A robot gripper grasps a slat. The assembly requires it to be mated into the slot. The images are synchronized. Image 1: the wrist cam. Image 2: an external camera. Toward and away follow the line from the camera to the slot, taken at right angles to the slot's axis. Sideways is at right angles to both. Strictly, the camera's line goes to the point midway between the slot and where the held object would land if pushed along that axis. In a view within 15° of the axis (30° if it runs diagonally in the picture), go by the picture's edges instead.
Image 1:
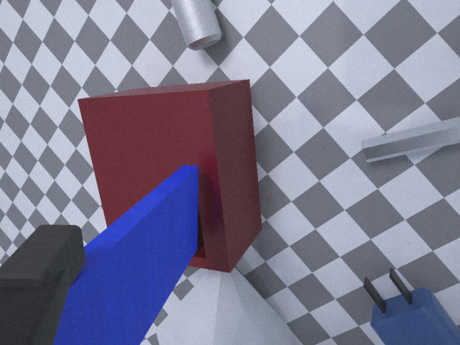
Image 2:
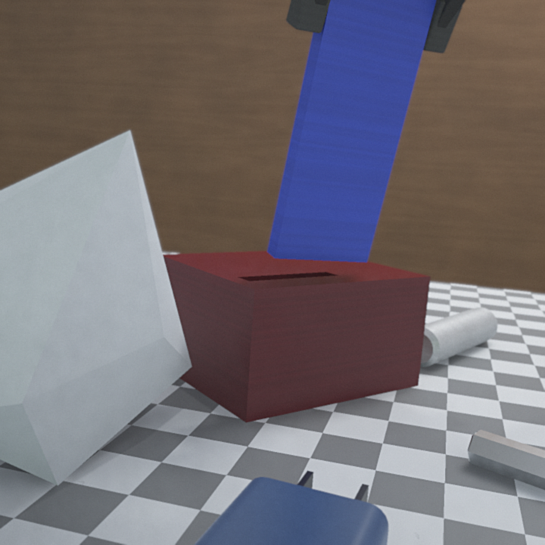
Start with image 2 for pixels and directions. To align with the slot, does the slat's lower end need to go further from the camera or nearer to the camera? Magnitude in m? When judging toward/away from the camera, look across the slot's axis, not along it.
Nearer, 0.0020 m
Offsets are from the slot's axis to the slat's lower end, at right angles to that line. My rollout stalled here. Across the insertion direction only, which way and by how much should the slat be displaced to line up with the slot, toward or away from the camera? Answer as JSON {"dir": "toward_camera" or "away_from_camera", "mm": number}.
{"dir": "toward_camera", "mm": 2.0}
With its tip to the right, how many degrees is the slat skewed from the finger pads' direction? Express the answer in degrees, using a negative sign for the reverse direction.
-3
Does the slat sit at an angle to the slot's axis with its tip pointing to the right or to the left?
Left
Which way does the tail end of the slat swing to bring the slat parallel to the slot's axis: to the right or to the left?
Left
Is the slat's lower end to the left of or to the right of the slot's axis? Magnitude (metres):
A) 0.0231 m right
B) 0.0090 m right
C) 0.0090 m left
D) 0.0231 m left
B
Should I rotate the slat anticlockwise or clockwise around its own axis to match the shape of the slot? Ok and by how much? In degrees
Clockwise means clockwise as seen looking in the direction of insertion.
Anticlockwise, 8°
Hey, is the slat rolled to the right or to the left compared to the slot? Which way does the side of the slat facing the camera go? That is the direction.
Left
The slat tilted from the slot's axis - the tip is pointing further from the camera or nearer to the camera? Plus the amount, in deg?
Further, 8°
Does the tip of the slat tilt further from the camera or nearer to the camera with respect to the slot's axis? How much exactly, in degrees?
Further, 8°
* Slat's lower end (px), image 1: (191, 208)
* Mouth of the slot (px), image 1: (193, 219)
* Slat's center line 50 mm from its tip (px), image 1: (131, 281)
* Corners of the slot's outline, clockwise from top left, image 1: (180, 177), (194, 178), (206, 258), (192, 256)
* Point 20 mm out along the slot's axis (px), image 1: (167, 242)
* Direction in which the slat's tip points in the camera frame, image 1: [0.22, -0.30, 0.93]
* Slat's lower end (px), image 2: (318, 257)
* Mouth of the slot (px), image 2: (290, 276)
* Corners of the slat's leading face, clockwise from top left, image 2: (267, 252), (357, 256), (366, 262), (274, 258)
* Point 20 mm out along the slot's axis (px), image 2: (294, 216)
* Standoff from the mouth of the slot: 0.0067 m
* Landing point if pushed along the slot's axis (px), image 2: (316, 277)
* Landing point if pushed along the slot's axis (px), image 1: (199, 202)
